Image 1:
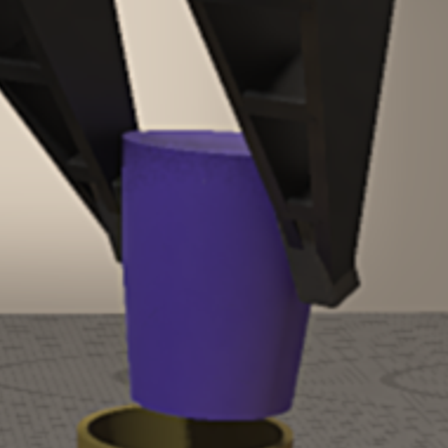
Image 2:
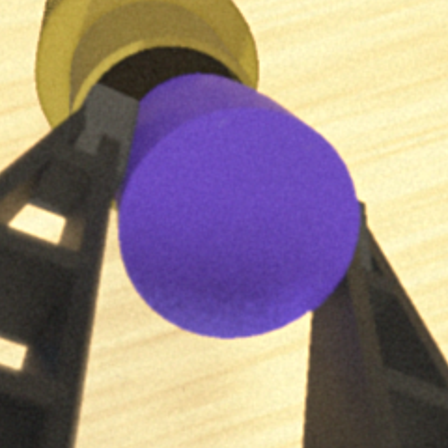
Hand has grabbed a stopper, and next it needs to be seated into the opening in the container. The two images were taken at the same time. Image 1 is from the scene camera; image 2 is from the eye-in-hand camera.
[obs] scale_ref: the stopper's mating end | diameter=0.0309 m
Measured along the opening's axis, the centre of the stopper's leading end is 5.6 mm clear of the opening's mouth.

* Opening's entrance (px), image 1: x=185, y=430
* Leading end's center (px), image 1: x=211, y=400
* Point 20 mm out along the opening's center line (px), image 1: x=189, y=307
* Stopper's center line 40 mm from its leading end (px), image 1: x=226, y=150
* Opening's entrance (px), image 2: x=169, y=133
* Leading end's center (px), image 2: x=198, y=147
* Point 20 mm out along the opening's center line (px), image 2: x=181, y=168
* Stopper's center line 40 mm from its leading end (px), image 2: x=240, y=224
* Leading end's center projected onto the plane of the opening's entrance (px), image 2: x=194, y=138
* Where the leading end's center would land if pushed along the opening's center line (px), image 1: x=210, y=434
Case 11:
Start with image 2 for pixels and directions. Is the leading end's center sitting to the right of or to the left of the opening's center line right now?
Right
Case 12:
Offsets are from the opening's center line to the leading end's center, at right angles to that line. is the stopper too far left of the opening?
no
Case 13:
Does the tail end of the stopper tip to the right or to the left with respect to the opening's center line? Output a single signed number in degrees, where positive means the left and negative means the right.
-2
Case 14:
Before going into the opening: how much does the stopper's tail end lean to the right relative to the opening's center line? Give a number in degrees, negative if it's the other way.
+2
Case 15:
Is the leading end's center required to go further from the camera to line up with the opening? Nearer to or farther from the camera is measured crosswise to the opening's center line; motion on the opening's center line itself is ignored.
No
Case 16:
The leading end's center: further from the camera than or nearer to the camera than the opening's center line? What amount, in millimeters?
Further, 2.5 mm
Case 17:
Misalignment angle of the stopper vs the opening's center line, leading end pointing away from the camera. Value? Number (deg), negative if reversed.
+1
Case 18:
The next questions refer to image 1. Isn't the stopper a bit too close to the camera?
Yes
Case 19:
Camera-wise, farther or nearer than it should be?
Nearer
